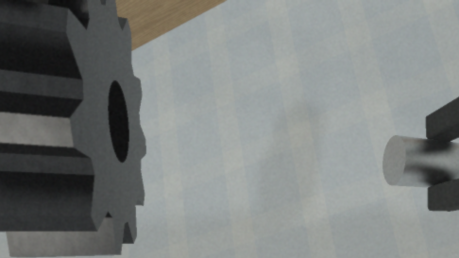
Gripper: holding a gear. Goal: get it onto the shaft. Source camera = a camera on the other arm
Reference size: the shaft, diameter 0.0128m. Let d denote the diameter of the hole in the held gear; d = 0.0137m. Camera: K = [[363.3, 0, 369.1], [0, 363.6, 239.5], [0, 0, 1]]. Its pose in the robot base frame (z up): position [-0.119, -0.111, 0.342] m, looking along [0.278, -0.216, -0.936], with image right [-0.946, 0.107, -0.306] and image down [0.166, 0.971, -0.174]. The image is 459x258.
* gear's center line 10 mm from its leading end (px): (47, 116)
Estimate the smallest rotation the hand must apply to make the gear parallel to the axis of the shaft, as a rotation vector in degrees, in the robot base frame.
[0, -2, 0]
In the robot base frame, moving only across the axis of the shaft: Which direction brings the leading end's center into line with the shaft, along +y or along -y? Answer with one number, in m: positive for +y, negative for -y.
-0.0013
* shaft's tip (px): (393, 160)
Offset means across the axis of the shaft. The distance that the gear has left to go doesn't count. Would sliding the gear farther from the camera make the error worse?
No
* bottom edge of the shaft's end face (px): (390, 185)
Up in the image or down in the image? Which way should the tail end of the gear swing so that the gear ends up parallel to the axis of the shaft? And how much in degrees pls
up, 0.8°
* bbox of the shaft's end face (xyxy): [382, 135, 405, 185]
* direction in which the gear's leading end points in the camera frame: [0.93, -0.01, 0.37]
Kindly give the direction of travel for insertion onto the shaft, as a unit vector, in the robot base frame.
[-0.75, 0.00, -0.66]
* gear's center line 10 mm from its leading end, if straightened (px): (46, 115)
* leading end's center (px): (119, 122)
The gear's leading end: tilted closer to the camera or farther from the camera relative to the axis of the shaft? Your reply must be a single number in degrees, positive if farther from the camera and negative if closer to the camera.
-2.3
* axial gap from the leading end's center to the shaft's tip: 0.0580 m
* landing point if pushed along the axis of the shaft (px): (408, 152)
